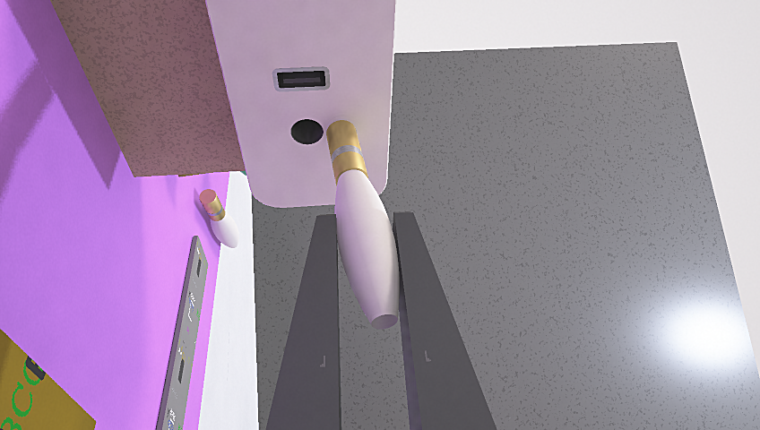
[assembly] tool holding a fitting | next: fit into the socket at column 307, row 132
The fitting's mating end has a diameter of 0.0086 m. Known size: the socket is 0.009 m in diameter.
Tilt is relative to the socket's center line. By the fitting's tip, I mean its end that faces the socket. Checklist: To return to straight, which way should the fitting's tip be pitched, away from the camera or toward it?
The tip should be pitched 2° toward the camera.

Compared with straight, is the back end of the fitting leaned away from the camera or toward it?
Toward the camera

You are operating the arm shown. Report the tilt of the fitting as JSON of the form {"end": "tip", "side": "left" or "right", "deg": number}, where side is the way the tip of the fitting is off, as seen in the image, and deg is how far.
{"end": "tip", "side": "left", "deg": 5}

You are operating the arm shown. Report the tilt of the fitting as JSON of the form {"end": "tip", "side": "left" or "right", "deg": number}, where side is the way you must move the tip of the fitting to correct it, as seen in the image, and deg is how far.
{"end": "tip", "side": "right", "deg": 5}

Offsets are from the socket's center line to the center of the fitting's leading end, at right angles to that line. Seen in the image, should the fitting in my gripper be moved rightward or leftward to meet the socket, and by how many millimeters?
Leftward, 10 mm
